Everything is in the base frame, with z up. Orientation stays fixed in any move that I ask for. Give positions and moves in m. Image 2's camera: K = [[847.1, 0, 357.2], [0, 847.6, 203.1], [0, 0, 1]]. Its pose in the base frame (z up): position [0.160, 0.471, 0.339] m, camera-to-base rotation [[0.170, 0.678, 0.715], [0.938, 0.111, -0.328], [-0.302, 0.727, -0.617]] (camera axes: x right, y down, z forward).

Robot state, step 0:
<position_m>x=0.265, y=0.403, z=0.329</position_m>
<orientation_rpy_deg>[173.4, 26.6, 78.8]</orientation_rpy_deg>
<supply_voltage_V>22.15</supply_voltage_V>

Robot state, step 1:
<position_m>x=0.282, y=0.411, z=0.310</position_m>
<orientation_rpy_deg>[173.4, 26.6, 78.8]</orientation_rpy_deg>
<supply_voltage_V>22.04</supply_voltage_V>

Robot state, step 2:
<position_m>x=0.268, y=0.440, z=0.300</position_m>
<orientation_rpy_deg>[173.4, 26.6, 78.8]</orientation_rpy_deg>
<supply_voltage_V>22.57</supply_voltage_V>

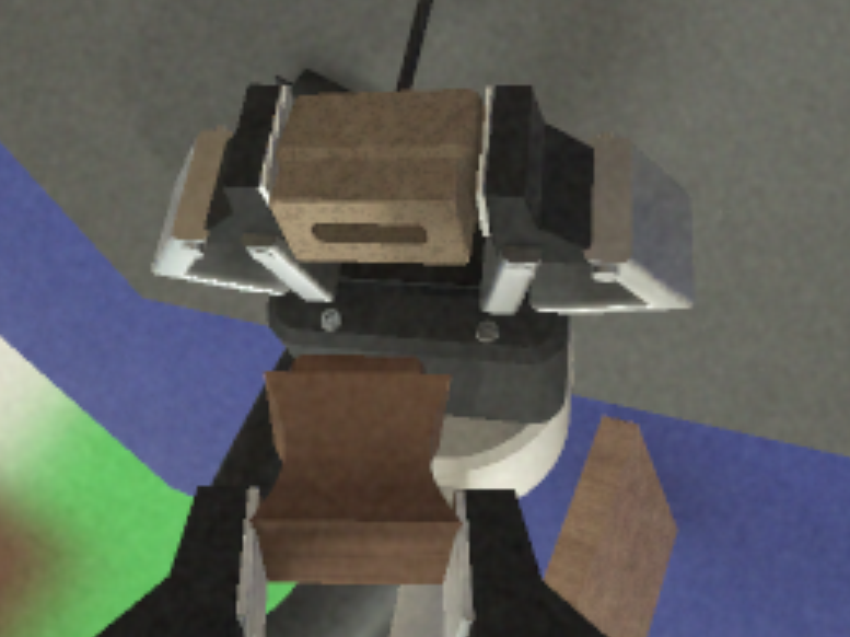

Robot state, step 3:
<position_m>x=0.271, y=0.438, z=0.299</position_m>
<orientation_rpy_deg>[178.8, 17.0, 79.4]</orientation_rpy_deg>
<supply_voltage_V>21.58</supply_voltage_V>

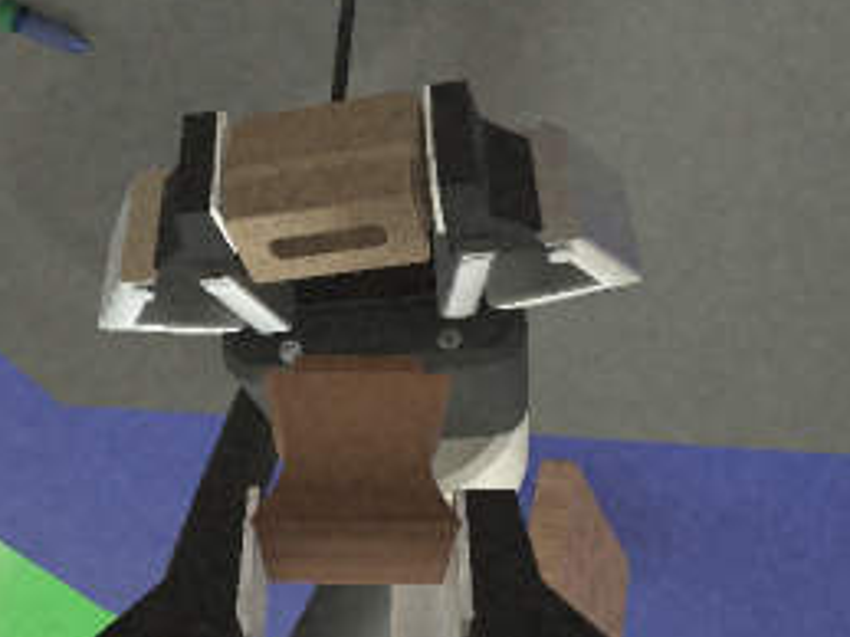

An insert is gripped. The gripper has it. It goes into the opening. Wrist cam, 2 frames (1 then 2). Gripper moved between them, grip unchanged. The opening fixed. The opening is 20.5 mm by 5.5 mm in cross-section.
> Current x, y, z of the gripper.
x=0.271, y=0.438, z=0.299

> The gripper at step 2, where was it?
x=0.268, y=0.440, z=0.300

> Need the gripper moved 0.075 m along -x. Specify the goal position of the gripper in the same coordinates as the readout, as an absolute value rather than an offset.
x=0.196, y=0.438, z=0.299
